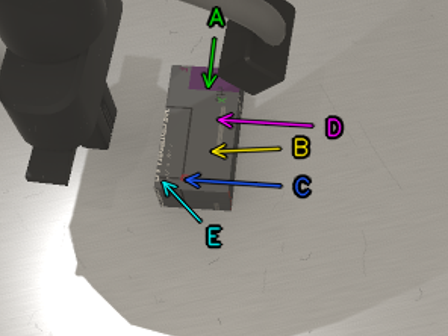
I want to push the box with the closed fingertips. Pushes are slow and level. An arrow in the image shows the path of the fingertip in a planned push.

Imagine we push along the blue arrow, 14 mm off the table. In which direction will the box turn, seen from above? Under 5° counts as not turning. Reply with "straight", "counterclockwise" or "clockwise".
clockwise
